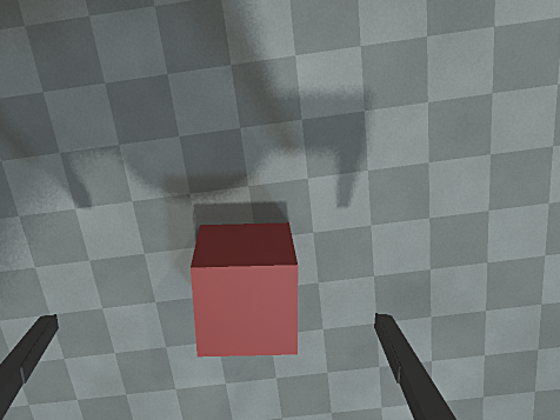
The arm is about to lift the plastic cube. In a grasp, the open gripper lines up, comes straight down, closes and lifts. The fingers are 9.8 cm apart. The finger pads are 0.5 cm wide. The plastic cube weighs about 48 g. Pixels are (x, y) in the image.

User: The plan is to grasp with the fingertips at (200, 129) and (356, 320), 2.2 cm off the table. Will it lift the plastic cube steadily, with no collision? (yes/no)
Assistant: no
